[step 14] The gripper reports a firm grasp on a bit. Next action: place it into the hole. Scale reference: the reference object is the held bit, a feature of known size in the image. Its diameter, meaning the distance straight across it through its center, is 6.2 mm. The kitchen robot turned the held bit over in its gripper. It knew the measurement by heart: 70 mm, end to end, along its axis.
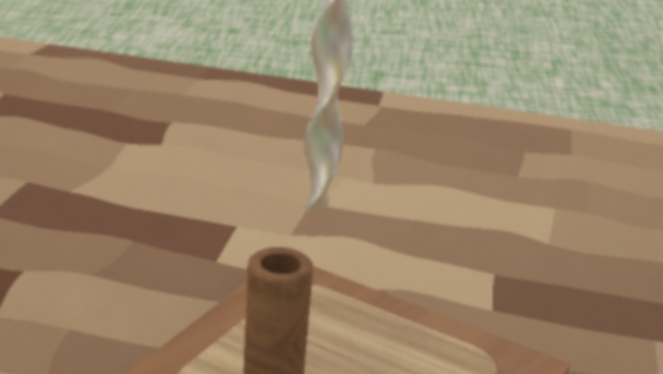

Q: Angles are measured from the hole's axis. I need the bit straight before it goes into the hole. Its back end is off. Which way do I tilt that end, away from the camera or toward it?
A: Toward the camera.

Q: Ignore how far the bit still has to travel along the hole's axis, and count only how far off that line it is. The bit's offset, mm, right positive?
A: 5.3 mm

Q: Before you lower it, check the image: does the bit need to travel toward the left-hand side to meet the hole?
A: Yes

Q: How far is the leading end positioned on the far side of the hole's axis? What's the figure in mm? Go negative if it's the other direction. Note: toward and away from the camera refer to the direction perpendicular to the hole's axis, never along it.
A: 2.9

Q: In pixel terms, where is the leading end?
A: [317, 205]

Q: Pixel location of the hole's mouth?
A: [280, 262]

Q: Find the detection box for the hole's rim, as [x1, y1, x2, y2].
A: [260, 252, 300, 273]

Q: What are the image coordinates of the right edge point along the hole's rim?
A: [300, 263]

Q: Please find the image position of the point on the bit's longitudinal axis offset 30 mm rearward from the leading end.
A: [334, 18]

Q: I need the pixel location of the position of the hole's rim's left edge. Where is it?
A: [260, 260]

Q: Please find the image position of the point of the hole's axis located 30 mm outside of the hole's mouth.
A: [292, 88]

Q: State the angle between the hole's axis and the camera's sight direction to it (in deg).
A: 58.5°

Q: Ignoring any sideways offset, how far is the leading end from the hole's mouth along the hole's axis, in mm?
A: 9.4 mm

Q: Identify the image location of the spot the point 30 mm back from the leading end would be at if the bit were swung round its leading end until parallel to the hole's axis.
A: [333, 20]

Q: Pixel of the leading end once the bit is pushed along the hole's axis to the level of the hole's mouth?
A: [313, 255]

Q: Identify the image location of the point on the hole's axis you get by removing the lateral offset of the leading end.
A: [283, 211]
